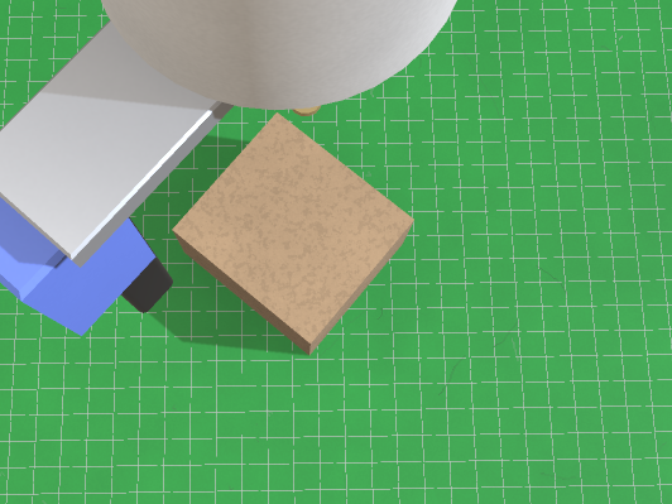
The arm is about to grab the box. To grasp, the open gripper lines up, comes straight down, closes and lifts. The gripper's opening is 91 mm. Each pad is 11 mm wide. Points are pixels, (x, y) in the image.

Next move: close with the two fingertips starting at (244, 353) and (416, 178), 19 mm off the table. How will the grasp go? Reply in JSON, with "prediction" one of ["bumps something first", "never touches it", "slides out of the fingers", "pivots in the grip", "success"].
{"prediction": "success"}
